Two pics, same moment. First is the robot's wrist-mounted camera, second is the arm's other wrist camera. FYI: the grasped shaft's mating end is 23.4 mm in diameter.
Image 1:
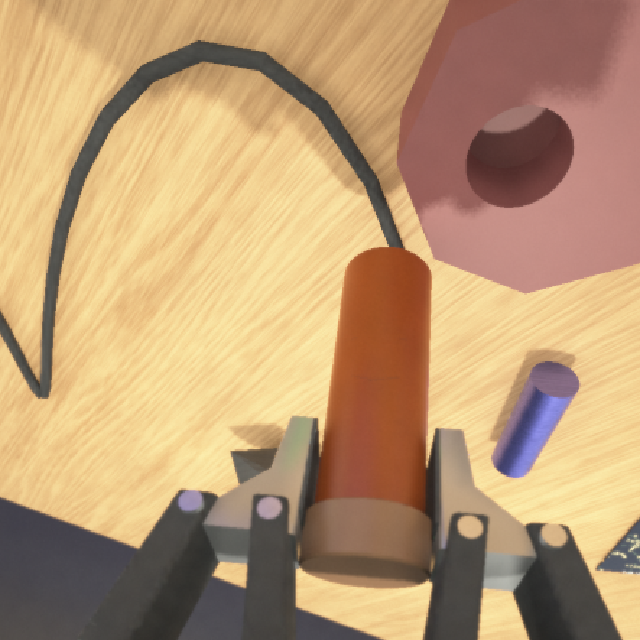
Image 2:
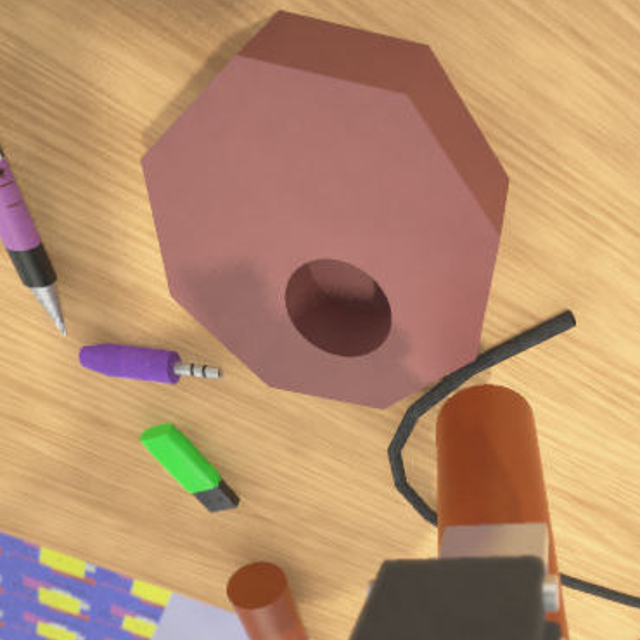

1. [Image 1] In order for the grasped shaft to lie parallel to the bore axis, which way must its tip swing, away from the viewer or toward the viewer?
Away
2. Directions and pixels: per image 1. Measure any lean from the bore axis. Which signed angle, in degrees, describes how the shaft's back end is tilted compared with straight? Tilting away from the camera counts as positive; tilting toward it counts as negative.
+8.4°
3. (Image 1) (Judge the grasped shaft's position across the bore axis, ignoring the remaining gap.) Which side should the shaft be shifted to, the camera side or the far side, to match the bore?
The camera side, 24 mm.
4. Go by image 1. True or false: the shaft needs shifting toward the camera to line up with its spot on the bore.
True
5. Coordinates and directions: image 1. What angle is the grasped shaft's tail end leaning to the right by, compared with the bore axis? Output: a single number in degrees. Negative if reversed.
-1.2
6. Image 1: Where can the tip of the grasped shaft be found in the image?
(387, 280)
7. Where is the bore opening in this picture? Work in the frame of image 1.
(518, 160)
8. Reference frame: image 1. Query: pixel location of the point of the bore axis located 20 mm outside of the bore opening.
(526, 208)
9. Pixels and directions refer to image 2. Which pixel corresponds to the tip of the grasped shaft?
(485, 425)
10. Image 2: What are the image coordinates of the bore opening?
(338, 311)
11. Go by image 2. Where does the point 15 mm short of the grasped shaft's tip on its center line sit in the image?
(489, 468)
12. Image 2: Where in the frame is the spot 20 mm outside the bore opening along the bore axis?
(316, 366)
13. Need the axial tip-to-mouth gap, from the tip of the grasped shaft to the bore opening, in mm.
9
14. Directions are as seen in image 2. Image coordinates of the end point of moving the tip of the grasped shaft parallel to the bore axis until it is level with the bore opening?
(488, 401)
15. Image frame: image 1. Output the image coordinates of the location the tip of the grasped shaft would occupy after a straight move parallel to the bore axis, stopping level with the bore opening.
(389, 259)
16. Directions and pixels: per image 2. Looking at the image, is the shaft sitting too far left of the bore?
No
